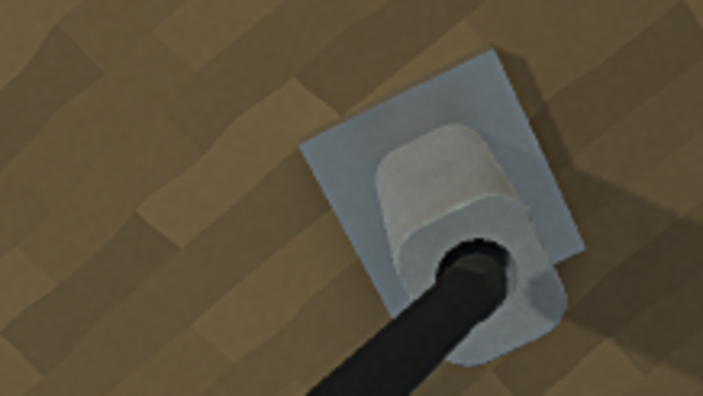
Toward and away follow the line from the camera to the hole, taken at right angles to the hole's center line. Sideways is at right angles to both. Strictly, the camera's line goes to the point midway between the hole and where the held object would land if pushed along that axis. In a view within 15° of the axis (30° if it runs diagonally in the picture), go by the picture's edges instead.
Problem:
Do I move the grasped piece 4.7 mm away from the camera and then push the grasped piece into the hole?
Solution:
Not yet. Swing the grasped piece's rear end 22° right and 14° away from the camera, pivoting on its leading end. Then make that move, and slide it straight in.
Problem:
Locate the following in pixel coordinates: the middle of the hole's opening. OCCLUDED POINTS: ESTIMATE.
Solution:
(477, 278)
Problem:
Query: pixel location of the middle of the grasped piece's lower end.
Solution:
(480, 281)
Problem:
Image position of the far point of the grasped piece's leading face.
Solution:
(487, 304)
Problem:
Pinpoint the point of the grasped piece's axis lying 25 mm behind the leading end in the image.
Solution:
(433, 326)
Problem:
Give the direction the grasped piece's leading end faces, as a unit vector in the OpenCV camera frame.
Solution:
[0.41, -0.35, 0.84]
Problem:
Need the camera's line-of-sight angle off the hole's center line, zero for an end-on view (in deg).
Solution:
23°
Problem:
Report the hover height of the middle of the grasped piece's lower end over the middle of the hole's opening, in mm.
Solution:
13.1 mm
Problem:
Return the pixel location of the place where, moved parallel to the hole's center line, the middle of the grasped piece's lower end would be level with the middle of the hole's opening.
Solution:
(470, 256)
